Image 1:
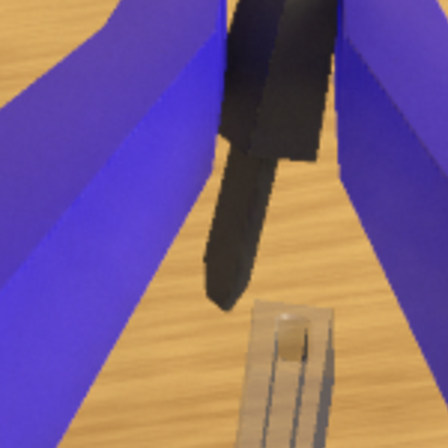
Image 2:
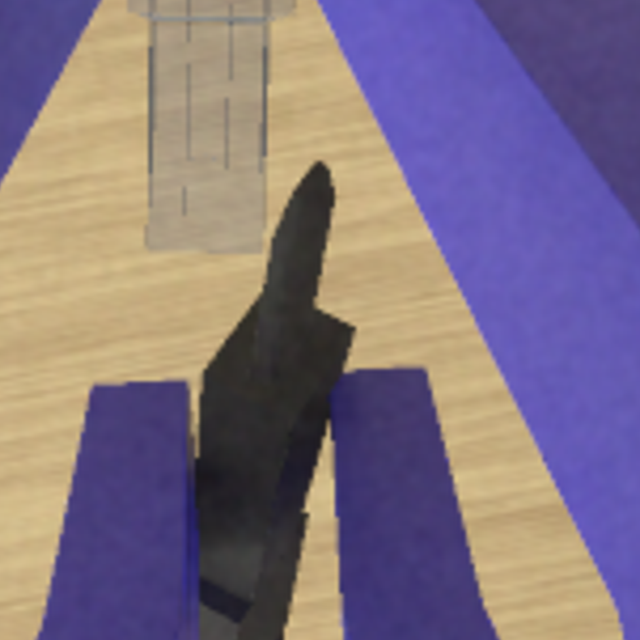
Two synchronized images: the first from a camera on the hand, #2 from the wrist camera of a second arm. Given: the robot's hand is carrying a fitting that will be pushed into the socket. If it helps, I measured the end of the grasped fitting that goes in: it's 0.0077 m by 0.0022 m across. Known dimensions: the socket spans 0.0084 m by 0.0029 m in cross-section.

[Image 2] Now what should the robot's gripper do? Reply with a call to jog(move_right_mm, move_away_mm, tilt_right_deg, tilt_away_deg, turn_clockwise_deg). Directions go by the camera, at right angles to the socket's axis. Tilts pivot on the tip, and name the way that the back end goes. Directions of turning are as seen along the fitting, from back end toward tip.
jog(-7.5, -3.5, 6, -8, 27)
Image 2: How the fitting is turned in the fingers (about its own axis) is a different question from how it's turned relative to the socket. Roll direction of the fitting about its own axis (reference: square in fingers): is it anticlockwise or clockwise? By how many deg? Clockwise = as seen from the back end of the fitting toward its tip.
Anticlockwise, 28°
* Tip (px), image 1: (218, 302)
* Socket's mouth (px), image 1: (292, 336)
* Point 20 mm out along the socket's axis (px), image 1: (319, 145)
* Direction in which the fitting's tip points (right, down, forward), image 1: [-0.23, 0.97, 0.07]
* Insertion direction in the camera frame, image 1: [-0.12, 0.97, 0.20]
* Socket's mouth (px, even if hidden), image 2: (206, 194)
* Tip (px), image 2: (311, 179)
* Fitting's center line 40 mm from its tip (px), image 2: (241, 565)
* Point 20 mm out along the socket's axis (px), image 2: (201, 428)
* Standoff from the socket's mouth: 0.0008 m
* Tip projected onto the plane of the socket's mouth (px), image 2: (311, 169)
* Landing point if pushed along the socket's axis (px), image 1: (217, 310)
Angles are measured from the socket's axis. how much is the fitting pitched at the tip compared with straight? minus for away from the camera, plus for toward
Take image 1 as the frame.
+8°
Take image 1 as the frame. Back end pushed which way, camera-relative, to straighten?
Toward the camera.
